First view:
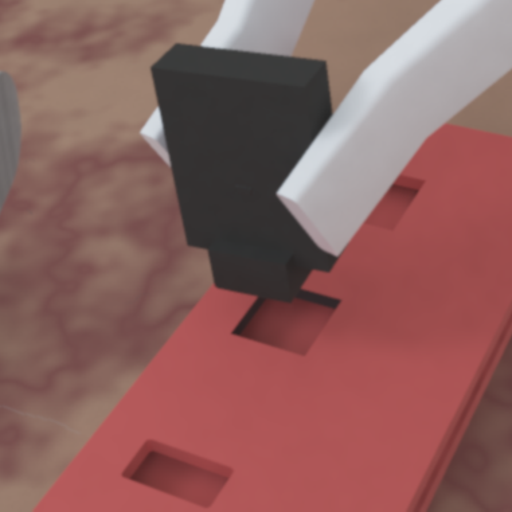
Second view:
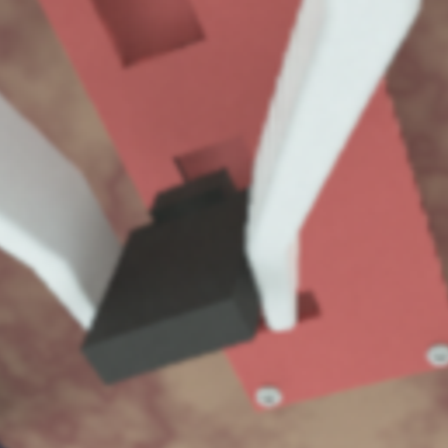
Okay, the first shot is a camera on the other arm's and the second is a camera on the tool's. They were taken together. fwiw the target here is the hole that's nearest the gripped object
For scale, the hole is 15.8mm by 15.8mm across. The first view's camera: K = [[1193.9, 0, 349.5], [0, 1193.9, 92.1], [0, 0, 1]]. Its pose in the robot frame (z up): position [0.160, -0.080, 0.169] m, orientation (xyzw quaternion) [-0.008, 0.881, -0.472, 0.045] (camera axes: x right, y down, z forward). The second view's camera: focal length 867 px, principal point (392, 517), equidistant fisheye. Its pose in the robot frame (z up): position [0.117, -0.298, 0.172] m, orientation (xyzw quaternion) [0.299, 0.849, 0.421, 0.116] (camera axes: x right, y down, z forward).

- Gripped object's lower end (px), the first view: (271, 270)
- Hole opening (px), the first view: (286, 316)
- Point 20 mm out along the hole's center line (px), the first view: (275, 236)
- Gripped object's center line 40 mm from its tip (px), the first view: (240, 84)
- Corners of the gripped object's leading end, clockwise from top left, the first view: (254, 240), (323, 253), (290, 303), (218, 288)
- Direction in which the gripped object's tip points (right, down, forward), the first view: [0.10, 0.86, 0.50]
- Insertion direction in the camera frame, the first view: [0.07, 0.83, 0.55]
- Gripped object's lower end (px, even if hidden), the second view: (208, 208)
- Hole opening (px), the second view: (220, 176)
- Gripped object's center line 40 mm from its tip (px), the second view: (169, 329)
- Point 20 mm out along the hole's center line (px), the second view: (210, 226)
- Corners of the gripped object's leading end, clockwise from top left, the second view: (160, 190), (226, 166), (256, 226), (191, 247)
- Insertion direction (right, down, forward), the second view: [-0.05, -0.78, 0.62]
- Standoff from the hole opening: 11.5 mm
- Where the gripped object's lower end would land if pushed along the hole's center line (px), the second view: (214, 180)
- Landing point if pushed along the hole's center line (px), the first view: (278, 316)
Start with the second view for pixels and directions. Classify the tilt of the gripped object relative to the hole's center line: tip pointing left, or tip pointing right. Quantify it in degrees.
Right, 3.4 degrees
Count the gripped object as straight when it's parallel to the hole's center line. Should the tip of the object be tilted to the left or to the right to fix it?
The tip should be tilted to the left.
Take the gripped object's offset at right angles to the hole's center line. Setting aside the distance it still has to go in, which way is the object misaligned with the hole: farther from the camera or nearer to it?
Farther
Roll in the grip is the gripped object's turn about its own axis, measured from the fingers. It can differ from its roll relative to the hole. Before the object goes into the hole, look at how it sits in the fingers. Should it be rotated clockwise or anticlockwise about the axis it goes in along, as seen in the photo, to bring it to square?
It should be rotated clockwise.
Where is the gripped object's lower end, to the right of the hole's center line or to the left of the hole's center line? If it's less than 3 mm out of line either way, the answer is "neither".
neither
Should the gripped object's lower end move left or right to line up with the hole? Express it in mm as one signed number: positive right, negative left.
1.1
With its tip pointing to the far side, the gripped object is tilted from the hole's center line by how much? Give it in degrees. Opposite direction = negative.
0.4
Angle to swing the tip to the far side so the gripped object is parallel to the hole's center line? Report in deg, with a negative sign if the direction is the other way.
-0.4
